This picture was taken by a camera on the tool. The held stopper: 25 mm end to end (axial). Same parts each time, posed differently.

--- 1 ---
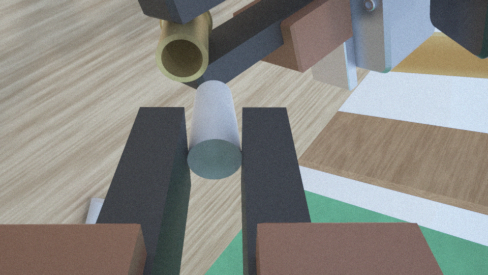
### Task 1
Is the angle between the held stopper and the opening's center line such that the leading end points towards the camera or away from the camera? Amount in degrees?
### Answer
towards, 2°
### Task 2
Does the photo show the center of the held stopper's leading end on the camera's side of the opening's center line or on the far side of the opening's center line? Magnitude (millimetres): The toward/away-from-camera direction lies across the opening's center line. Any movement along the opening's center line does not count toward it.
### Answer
far side, 4.9 mm
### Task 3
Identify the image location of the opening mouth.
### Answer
(182, 59)
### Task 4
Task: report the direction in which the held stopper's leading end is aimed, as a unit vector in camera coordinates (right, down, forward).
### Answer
[-0.07, -0.63, 0.78]

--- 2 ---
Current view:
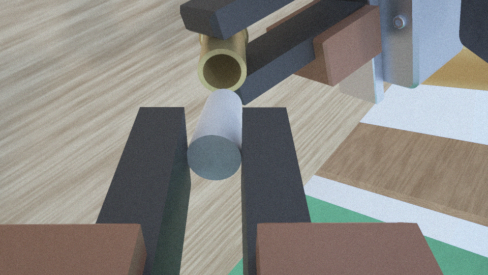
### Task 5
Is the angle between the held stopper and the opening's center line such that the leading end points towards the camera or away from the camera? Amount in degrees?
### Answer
away, 4°
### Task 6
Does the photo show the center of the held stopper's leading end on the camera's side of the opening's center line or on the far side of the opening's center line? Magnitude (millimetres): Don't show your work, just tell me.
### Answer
far side, 2.6 mm
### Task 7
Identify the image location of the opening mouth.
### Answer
(222, 72)
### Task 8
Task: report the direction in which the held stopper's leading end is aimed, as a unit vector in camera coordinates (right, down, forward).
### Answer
[0.05, -0.52, 0.85]

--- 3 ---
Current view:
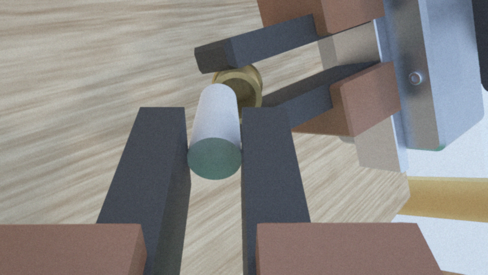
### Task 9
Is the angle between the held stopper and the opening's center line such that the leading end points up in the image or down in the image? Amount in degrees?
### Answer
up, 21°
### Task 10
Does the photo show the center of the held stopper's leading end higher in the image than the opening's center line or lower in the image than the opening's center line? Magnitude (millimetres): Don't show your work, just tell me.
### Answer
higher, 0.3 mm
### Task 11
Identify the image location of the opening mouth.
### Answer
(235, 98)
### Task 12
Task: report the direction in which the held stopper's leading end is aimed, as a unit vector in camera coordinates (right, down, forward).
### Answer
[-0.02, -0.59, 0.81]

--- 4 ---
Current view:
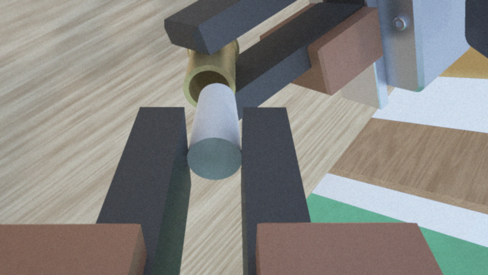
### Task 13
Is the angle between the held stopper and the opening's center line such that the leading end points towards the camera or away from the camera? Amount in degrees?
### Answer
0°
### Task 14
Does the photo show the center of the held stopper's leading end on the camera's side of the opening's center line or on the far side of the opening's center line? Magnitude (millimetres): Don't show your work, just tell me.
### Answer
camera's side, 0.3 mm
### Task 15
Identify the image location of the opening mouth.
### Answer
(209, 89)
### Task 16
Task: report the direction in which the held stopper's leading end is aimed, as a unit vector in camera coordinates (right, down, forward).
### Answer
[-0.03, -0.59, 0.81]

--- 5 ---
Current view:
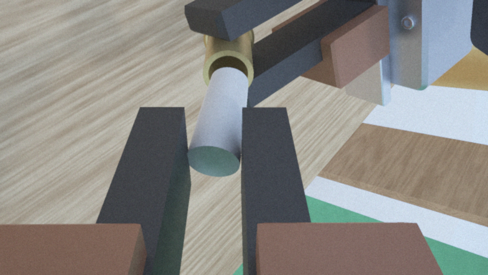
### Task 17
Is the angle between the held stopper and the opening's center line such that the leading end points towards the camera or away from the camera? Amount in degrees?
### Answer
towards, 16°
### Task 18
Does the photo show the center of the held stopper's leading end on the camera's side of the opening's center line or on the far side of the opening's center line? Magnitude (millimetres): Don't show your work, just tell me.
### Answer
camera's side, 3.9 mm
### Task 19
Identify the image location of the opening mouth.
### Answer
(228, 74)
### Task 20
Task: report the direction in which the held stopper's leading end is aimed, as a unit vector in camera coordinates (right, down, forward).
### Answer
[0.13, -0.78, 0.61]
